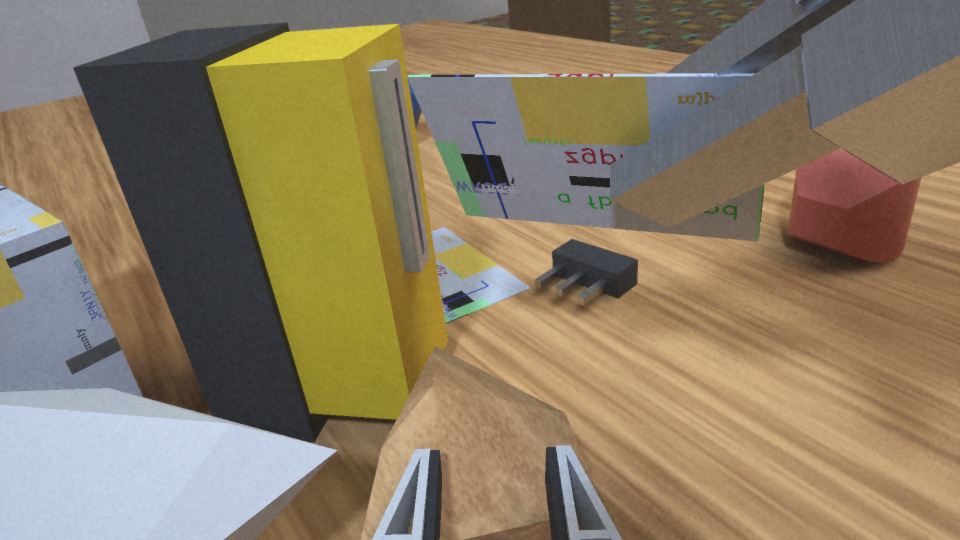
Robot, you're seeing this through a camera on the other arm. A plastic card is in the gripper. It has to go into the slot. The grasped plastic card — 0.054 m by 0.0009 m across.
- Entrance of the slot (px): [410, 172]
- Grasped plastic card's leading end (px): [440, 152]
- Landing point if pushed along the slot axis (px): [402, 153]
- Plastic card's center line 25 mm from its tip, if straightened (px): [526, 150]
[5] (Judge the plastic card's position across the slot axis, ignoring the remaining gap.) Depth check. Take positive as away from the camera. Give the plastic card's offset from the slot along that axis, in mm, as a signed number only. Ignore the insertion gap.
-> -6
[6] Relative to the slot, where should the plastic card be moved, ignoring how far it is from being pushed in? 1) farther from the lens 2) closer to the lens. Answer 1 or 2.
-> 1
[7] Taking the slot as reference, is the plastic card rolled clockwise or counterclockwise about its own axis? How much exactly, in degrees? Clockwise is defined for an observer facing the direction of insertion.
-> Counterclockwise, 24.4°
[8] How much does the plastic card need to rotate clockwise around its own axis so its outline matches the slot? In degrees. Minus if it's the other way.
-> 24.4
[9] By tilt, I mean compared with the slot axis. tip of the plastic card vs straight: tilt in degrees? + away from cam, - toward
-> +11.0°
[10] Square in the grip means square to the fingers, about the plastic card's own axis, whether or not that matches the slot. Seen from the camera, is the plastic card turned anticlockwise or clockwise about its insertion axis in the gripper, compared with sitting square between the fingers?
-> Clockwise
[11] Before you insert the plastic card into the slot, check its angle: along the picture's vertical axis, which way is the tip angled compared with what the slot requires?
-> Up
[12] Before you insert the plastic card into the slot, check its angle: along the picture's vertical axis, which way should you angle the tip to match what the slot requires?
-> Down
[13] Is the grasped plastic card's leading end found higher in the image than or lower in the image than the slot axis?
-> Higher
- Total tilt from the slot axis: 11.7°
